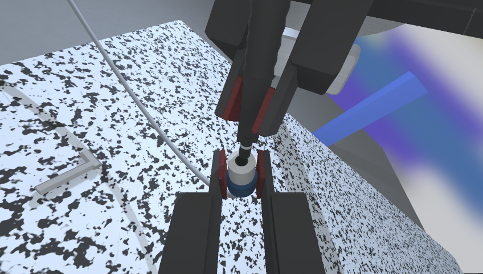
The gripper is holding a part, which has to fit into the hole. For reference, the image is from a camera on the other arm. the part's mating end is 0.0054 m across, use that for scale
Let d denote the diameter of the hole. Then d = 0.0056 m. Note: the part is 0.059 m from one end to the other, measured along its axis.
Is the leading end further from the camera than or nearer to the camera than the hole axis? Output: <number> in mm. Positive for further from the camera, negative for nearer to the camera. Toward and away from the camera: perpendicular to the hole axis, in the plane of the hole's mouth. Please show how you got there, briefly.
Leading end at (244, 154), hole at (241, 160)
Gap along the axis ≈ 0.7 mm
Pushed straight in, it lands at (244, 155)
Its miss has a component of 5.4 px further from the camera
Scale that way ≈ 1.8 px/mm
Offset = 5.4 / 1.8 = 3.0 mm
Answer: 3.0
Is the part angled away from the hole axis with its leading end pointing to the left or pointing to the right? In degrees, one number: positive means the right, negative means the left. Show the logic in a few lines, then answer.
Leading end at (244, 154)
50 mm back along its center line: (264, 35)
If it were straight, that would be at (246, 37)
The difference has a component of 18.7 px to the right
At about 3.91 px/mm, that's 18.7 / 3.91 = 4.8 mm
Its tail end leans asin(4.8 / 50) = 6° that way, so its leading end points to the left
Answer: -6
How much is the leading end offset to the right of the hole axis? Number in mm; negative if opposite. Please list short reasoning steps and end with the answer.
Leading end at (244, 154), hole at (241, 160)
Gap along the axis ≈ 0.7 mm
Pushed straight in, it lands at (244, 155)
Its miss has a component of 2.7 px to the right
Scale that way ≈ 2.16 px/mm
Offset = 2.7 / 2.16 = 1.2 mm
Answer: 1.2
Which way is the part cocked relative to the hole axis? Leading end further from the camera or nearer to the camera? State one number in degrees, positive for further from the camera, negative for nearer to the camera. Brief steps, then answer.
If it were straight, the part would be seen about 36° from end-on
It's seen about 39° from end-on
Its tail end leans 39 - 36 = 3° further from the camera, so its leading end points nearer to the camera
Answer: -3
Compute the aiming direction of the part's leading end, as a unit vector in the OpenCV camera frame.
[-0.10, 0.69, 0.71]
